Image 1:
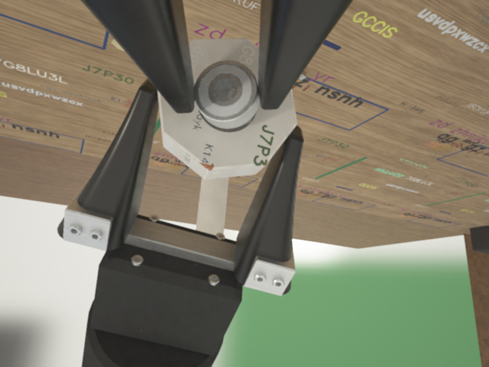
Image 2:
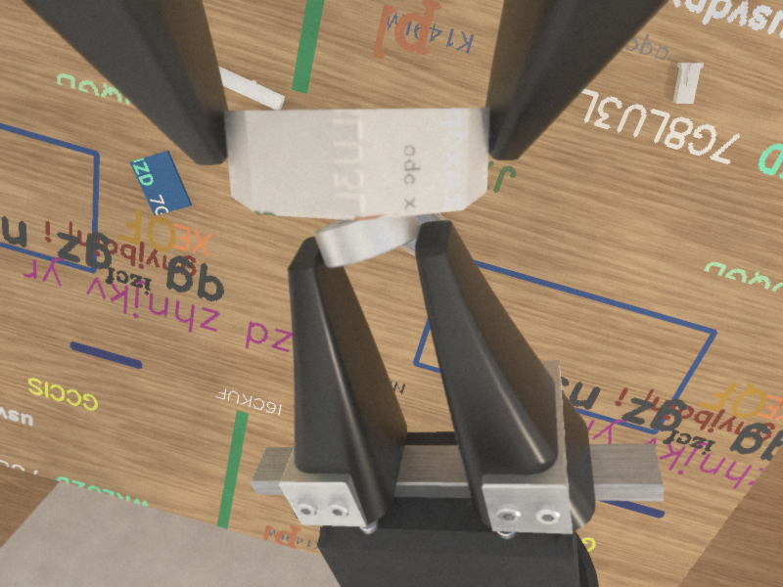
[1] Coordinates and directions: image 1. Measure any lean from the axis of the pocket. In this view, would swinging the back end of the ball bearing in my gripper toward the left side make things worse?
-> Yes

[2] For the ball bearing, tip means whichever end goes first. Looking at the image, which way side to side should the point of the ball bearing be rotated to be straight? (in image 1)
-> Left

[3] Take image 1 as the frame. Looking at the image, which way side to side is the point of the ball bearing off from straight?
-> Right

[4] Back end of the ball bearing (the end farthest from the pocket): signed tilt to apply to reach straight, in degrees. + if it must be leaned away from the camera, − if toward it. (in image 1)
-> 7°

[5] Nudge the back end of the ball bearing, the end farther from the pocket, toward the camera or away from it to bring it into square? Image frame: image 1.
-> Away from it
